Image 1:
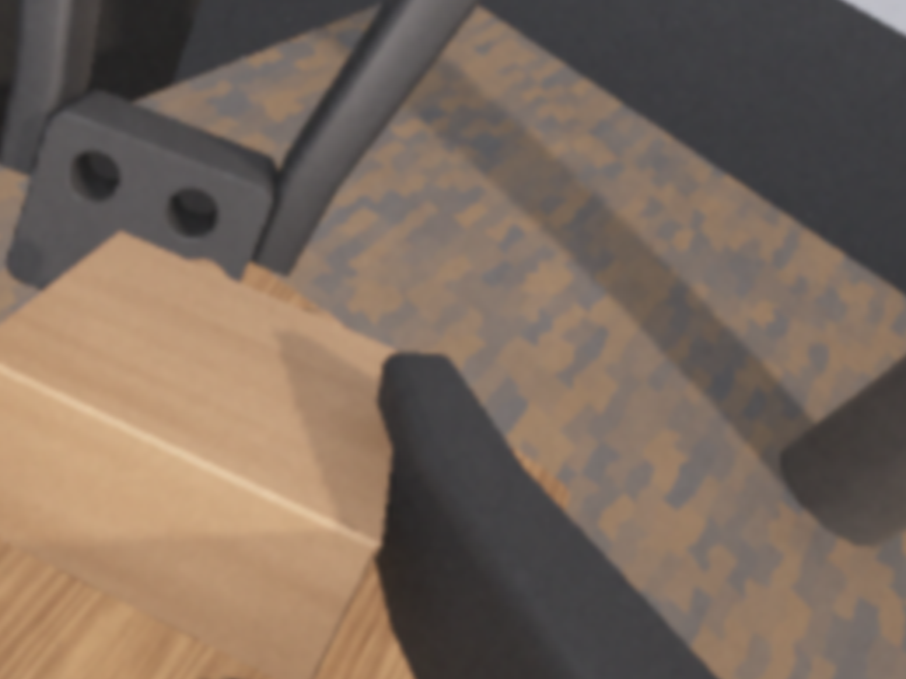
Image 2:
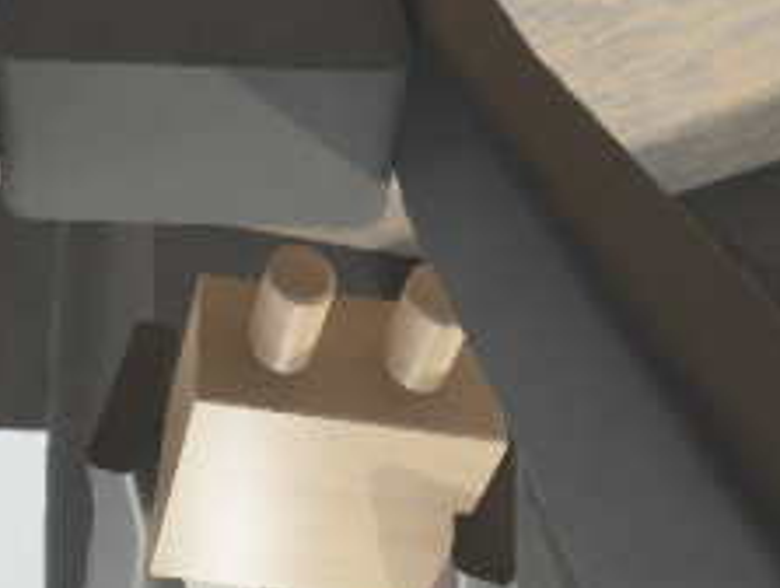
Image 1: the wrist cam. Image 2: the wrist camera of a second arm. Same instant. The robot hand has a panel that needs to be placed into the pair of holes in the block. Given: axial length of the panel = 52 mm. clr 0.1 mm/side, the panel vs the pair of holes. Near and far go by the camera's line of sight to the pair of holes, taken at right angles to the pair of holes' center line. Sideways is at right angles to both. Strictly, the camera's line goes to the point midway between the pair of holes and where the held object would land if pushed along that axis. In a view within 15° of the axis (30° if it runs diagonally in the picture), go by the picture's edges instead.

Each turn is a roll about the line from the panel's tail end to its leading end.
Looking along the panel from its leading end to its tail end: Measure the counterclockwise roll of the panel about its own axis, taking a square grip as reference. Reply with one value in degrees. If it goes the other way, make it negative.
16

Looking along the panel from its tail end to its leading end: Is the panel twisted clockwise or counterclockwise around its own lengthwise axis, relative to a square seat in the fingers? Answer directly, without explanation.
clockwise

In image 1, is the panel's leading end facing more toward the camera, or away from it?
away
